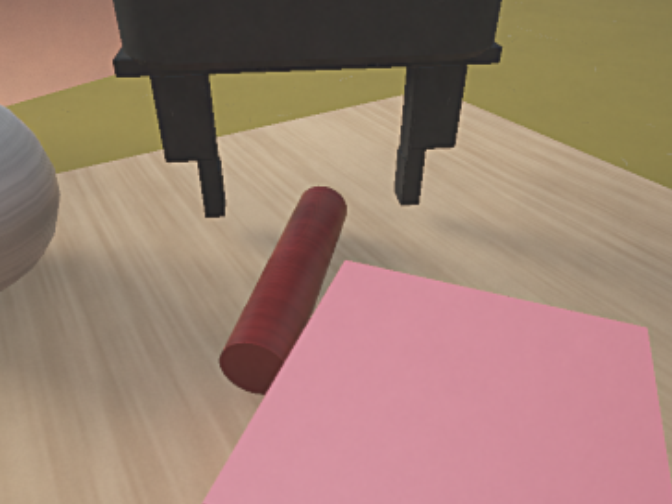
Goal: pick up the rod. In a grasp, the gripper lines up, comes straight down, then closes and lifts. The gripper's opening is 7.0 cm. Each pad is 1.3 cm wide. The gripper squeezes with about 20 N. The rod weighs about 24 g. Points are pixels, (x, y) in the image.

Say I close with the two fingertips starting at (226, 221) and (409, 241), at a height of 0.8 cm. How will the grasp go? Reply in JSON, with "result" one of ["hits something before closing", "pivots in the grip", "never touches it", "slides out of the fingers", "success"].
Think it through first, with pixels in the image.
Way in: clear.
The fingers overlap it by 1.1 cm from their tips.
Width at the pads: 1.9 cm
Once gripped, the pads press on it head-on.
Weight: about 24 g
Center of mass: (295, 273), 2.9 cm horizontally from the middle of where it's gripped
The pads can hold that.
Answer: {"result": "success"}
